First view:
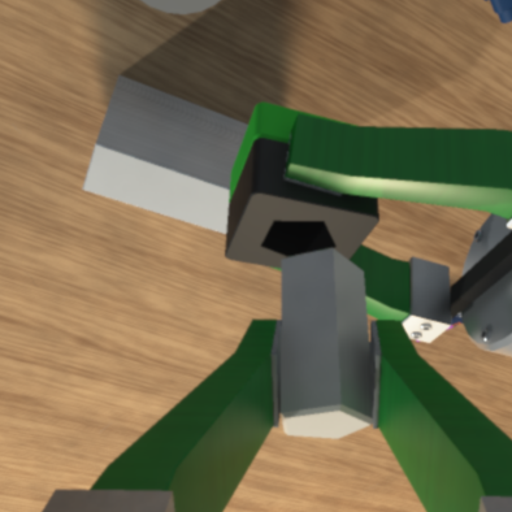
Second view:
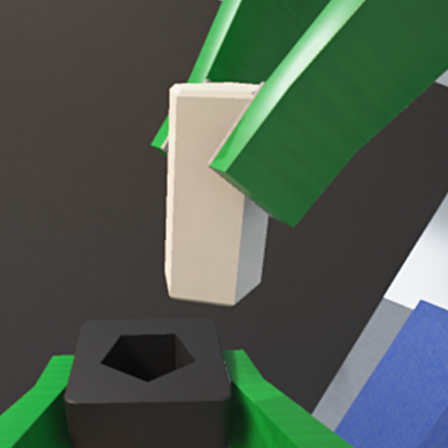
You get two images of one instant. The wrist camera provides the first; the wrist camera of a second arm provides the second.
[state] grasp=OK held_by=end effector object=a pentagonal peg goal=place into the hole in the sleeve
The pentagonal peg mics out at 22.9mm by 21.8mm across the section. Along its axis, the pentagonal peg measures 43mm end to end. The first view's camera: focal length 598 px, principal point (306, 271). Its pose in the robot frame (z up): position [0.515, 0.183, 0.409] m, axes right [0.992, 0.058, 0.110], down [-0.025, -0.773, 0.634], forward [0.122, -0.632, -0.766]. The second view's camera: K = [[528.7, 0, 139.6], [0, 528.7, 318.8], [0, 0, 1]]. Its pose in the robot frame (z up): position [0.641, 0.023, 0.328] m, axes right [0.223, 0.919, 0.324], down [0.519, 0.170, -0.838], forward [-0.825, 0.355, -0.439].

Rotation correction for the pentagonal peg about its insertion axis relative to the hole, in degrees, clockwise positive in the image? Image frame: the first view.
+20.7
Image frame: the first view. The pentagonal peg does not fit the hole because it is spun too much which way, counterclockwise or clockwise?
counterclockwise
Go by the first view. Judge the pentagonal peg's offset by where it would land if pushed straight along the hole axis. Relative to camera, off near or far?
Near
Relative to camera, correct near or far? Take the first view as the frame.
Far
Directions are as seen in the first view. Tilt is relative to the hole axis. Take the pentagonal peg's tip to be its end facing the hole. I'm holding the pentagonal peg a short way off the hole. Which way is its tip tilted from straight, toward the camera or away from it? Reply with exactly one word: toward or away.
away
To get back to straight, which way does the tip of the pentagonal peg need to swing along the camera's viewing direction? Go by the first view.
Toward the camera
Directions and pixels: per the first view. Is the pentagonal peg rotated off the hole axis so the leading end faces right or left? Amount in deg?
0.9° left
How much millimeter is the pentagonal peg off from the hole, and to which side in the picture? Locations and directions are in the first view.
6 mm to the right
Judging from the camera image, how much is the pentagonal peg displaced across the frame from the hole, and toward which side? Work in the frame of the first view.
6 mm toward the right
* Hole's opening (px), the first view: (298, 239)
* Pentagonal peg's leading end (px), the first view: (318, 269)
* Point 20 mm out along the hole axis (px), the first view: (298, 297)
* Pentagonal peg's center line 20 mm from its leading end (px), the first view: (321, 336)
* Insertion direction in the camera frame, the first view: [0.00, -0.86, 0.50]
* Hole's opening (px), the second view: (147, 354)
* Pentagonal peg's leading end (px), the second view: (208, 286)
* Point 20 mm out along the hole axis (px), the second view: (145, 282)
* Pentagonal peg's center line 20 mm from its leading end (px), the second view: (214, 203)
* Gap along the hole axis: 19 mm
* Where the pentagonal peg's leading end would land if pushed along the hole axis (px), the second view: (207, 354)
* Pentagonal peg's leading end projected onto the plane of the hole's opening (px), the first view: (318, 213)
